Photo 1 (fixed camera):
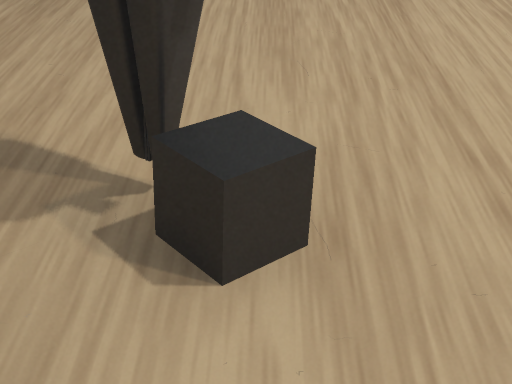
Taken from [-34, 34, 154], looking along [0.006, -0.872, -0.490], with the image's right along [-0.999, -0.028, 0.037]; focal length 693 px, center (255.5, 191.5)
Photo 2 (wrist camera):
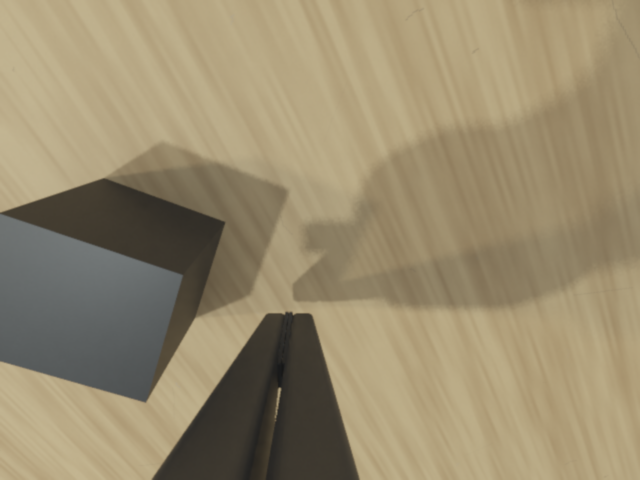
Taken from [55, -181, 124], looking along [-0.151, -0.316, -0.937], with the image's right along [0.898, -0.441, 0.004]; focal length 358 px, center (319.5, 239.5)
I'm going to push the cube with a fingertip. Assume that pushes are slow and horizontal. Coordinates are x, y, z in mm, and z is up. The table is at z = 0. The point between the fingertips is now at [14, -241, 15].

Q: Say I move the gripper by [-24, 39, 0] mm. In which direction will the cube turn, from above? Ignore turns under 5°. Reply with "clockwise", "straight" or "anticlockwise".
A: anticlockwise
